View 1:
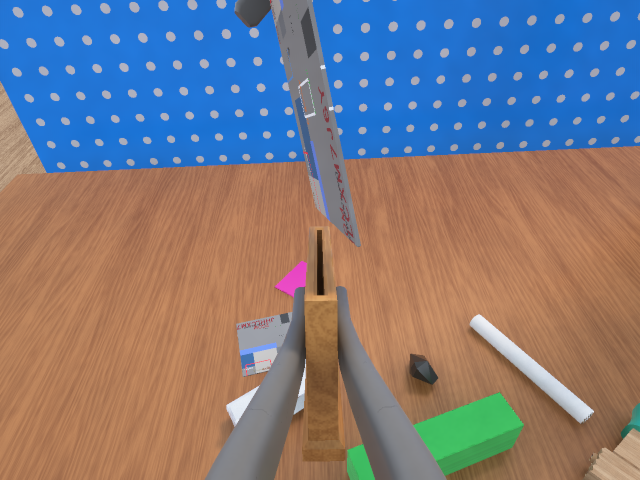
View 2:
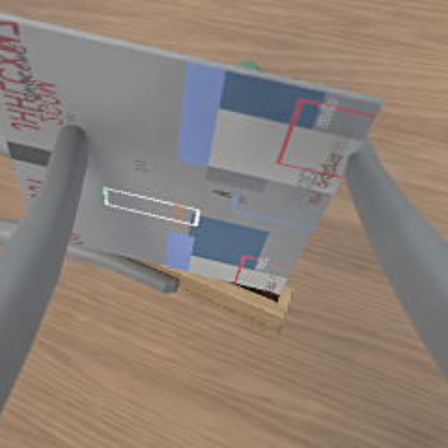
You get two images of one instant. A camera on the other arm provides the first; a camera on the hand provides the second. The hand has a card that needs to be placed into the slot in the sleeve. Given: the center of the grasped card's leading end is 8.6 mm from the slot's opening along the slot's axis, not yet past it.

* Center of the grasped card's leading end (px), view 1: [333, 223]
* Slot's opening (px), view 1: [319, 253]
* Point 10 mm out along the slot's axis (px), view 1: [319, 218]
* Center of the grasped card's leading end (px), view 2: [156, 262]
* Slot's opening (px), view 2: [165, 250]
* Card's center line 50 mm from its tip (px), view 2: [163, 168]
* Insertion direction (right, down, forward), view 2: [0.02, 0.40, 0.92]
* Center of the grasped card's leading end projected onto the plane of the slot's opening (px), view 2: [159, 267]
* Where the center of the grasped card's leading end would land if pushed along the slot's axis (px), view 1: [333, 253]

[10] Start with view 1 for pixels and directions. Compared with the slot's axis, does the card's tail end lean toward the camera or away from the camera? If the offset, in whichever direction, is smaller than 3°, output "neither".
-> neither

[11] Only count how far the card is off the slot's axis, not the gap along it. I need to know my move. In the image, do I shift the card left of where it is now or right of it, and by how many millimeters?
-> Left of it, 3.9 mm

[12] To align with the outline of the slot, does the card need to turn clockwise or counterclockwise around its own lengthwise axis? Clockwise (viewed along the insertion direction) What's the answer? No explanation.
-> Clockwise

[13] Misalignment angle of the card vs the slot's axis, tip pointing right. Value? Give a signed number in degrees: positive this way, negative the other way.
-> 11

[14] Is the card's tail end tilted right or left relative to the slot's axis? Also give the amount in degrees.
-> Left, 11°

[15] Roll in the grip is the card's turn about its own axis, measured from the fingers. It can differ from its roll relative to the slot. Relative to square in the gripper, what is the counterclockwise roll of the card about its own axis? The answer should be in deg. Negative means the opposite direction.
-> -15

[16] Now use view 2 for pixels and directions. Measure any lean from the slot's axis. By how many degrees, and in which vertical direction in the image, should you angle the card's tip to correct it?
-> 10° up
